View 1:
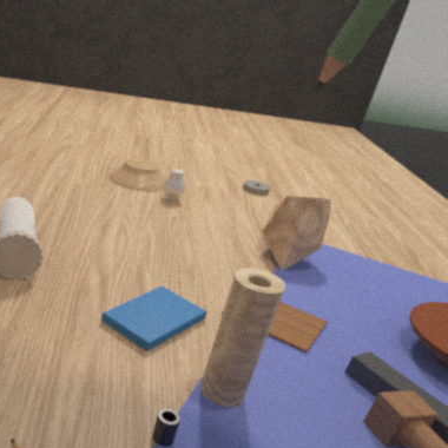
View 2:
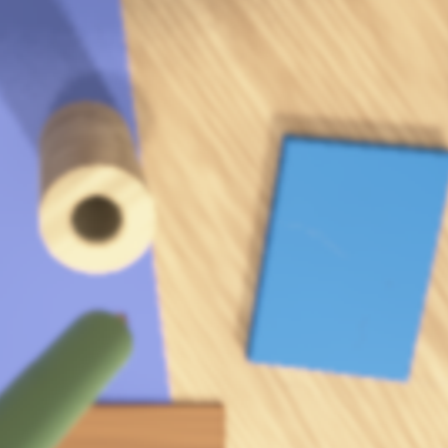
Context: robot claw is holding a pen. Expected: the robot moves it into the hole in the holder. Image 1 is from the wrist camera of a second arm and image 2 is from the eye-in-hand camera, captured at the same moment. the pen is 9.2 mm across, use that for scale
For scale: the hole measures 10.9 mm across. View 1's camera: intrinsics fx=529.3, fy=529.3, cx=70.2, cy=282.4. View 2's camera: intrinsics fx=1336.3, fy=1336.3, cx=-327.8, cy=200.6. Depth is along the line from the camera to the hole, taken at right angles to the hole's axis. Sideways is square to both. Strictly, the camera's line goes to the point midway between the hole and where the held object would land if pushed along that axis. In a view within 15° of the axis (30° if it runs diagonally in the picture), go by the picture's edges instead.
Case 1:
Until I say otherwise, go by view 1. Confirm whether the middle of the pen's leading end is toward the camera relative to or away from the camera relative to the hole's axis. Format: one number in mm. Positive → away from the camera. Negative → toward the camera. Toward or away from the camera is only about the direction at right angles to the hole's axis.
-10.4
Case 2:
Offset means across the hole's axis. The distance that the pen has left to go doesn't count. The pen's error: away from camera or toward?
Toward the camera.
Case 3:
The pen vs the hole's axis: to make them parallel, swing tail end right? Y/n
No
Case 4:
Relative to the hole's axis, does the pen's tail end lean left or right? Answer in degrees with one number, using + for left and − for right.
-17
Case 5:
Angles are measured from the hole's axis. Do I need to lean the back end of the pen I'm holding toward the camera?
No.
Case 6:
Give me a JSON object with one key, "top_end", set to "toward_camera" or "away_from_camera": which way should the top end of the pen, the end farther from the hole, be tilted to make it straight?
{"top_end": "away_from_camera"}
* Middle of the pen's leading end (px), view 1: (317, 88)
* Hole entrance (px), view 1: (260, 280)
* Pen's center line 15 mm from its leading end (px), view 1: (343, 50)
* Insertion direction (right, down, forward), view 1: [-0.11, 0.85, 0.51]
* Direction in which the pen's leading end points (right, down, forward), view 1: [-0.32, 0.67, 0.67]
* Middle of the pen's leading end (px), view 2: (124, 315)
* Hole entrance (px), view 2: (96, 219)
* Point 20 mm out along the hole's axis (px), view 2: (101, 247)
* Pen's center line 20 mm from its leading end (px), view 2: (85, 357)
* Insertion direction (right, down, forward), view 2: [0.25, -0.26, 0.93]
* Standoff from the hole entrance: 89.6 mm
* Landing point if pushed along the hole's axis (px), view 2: (97, 170)
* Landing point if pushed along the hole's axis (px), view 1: (250, 287)
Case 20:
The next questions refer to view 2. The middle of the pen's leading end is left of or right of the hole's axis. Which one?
Right
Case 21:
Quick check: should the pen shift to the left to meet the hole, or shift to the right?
It should shift to the left.
